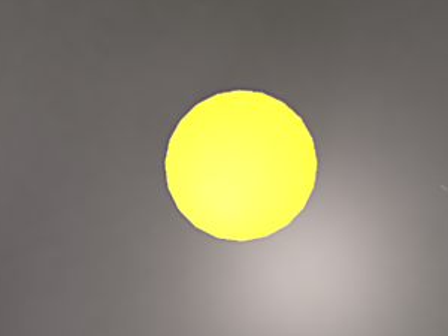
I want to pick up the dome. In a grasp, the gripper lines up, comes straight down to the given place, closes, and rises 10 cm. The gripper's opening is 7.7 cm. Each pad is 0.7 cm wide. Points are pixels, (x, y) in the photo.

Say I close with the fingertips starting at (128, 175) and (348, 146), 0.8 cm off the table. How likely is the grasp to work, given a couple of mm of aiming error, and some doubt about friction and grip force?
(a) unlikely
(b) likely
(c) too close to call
b
